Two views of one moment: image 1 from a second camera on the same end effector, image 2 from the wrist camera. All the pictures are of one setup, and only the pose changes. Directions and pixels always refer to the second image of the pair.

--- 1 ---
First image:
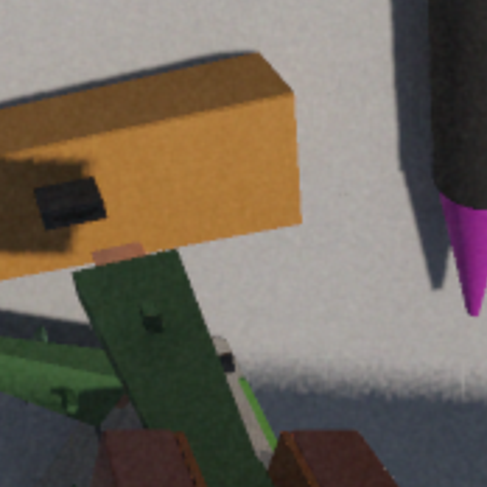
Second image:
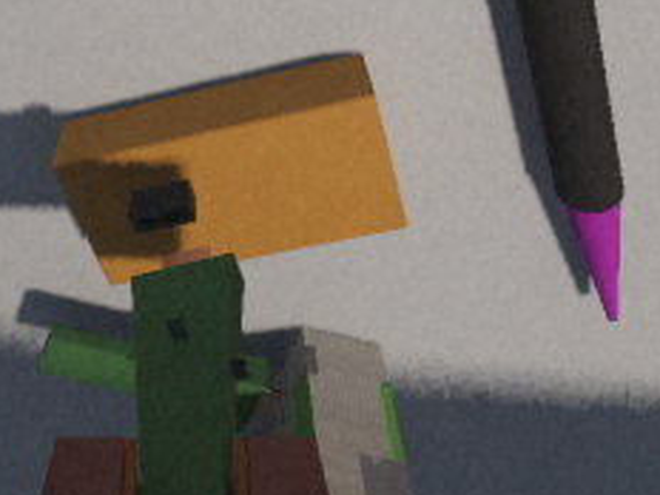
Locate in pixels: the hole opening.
[161, 219]
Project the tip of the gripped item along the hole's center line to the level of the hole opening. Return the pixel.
[189, 217]

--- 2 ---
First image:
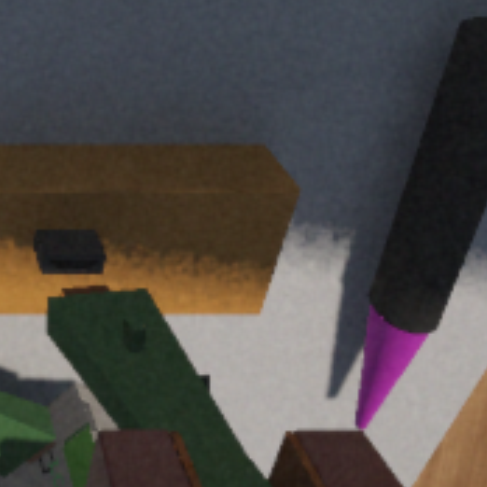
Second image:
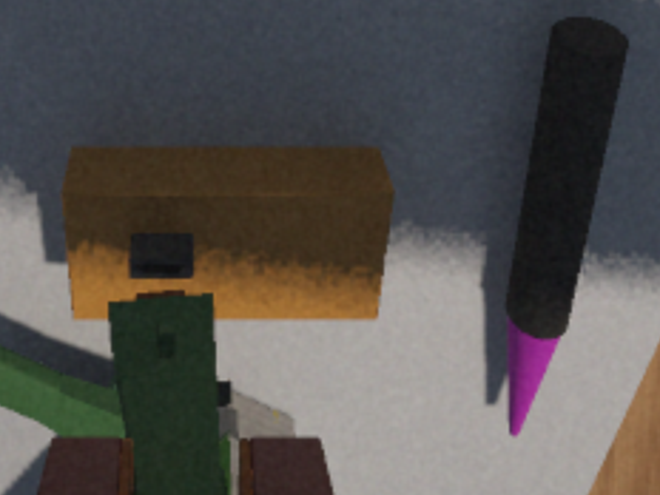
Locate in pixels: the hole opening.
[161, 268]
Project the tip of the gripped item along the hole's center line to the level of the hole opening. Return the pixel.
[160, 268]

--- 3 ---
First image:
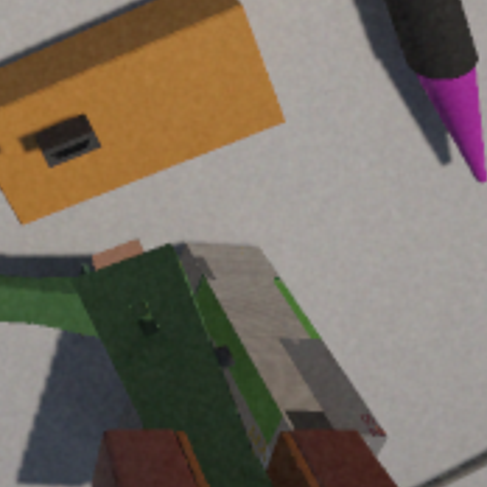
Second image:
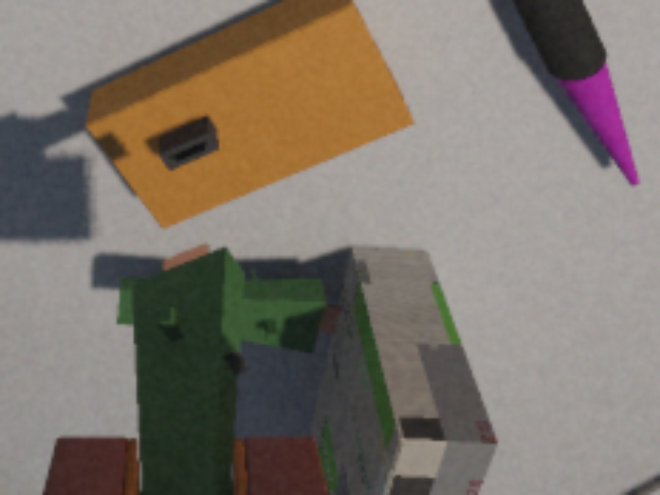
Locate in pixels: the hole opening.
[188, 152]
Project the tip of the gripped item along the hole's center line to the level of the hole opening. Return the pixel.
[188, 152]

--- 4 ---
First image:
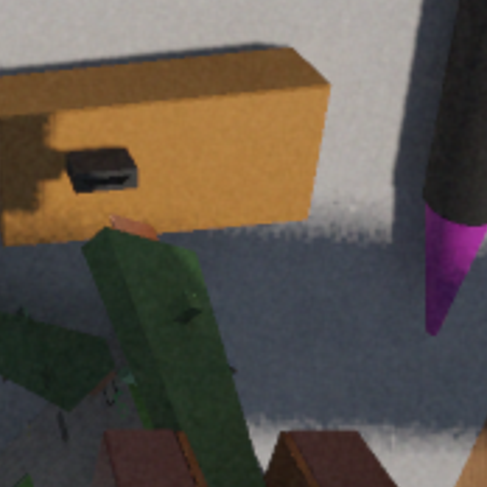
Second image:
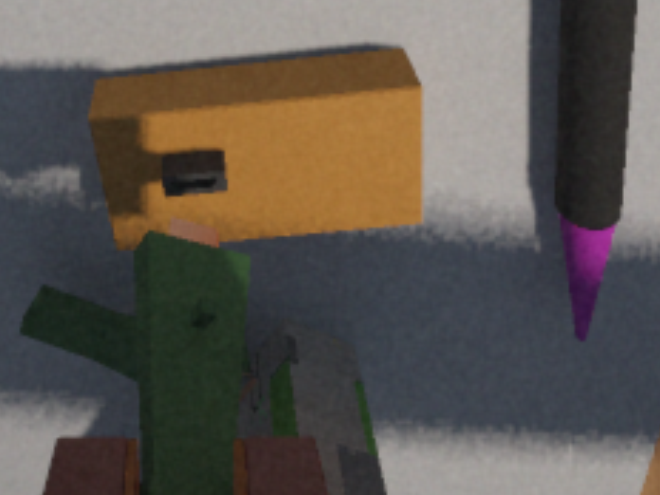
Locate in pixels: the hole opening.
[194, 184]
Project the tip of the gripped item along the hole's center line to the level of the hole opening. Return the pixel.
[192, 178]

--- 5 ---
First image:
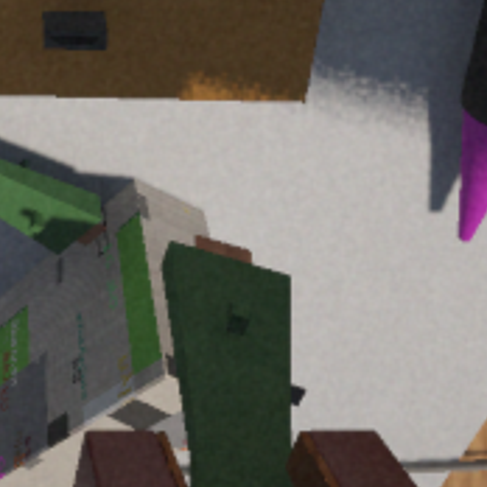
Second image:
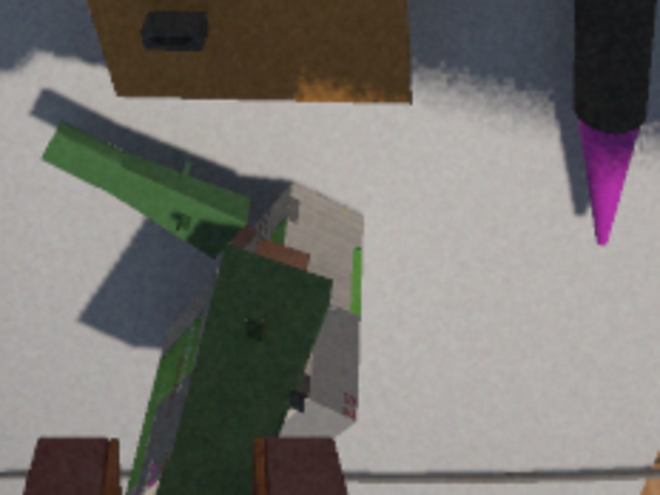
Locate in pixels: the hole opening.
[171, 40]
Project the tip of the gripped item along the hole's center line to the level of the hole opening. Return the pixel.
[300, 133]

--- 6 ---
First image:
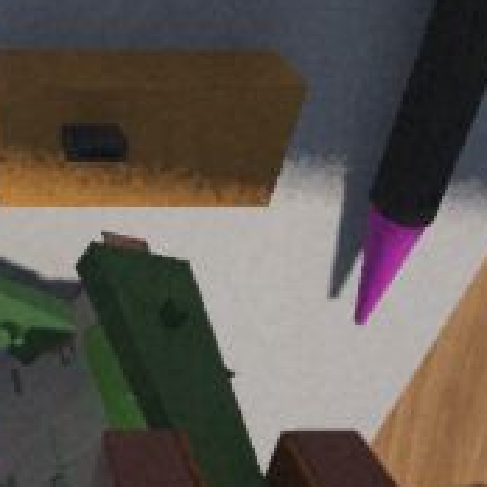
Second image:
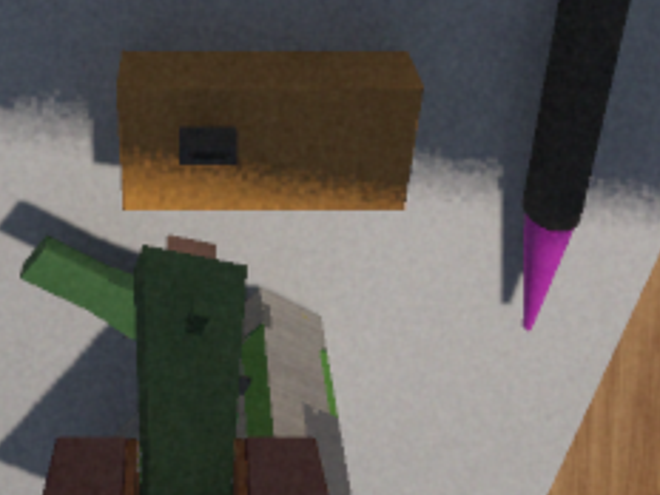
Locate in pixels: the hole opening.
[208, 155]
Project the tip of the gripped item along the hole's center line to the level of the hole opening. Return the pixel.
[191, 152]
